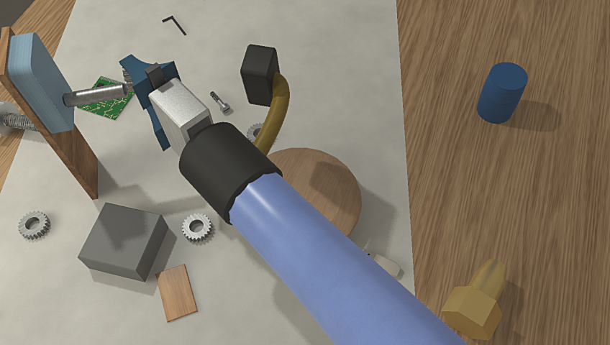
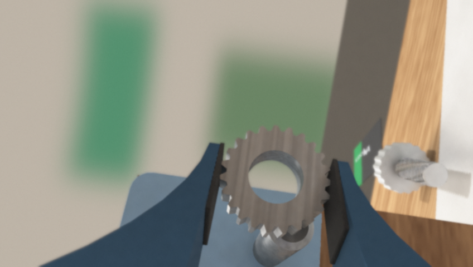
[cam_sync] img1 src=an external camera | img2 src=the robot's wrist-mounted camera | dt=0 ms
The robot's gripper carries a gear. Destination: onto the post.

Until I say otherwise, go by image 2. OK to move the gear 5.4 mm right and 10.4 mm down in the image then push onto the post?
Yes. It's already straight, so go ahead.
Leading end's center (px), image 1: (126, 75)
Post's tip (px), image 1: (126, 89)
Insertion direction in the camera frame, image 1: [-0.98, 0.19, -0.08]
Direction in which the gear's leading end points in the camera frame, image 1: [-0.98, 0.17, -0.08]
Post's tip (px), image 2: (291, 225)
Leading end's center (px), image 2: (271, 184)
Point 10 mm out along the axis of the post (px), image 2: (299, 217)
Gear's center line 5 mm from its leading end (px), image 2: (274, 179)
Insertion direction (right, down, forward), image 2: [-0.04, 0.41, 0.91]
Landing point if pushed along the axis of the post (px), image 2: (270, 187)
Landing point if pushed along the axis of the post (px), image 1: (123, 76)
